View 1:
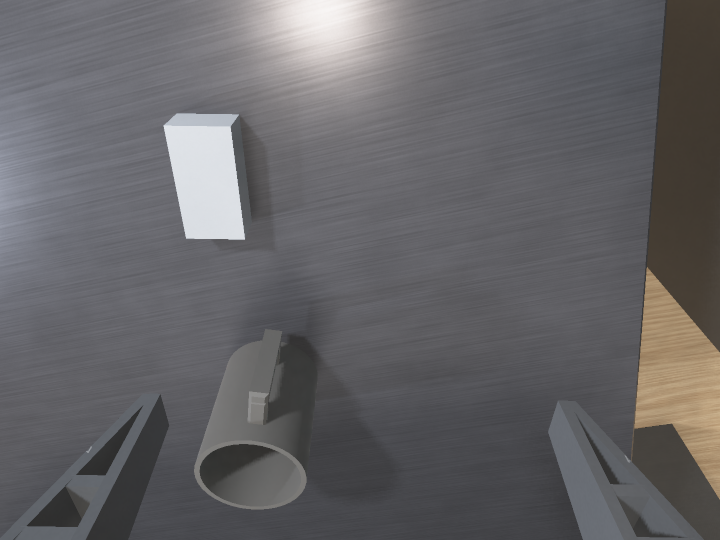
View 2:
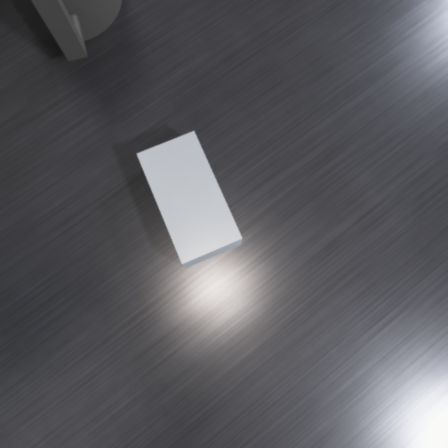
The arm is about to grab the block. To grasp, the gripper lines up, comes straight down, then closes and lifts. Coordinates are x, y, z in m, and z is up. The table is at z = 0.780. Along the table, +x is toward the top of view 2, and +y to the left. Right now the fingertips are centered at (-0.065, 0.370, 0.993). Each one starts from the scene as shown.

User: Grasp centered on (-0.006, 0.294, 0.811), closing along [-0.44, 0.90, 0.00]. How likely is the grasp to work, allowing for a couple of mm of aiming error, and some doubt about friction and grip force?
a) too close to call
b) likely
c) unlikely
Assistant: c

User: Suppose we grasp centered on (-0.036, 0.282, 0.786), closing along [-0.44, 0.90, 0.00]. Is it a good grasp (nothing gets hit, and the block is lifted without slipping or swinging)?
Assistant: Yes

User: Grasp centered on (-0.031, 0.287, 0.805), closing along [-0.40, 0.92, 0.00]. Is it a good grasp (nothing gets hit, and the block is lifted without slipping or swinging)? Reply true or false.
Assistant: false

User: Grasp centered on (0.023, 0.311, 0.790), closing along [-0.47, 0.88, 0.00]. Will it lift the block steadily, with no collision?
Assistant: Yes

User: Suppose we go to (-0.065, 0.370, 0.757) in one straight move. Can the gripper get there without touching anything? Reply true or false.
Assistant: false

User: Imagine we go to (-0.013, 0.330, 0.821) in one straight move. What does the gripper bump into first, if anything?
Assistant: Nothing
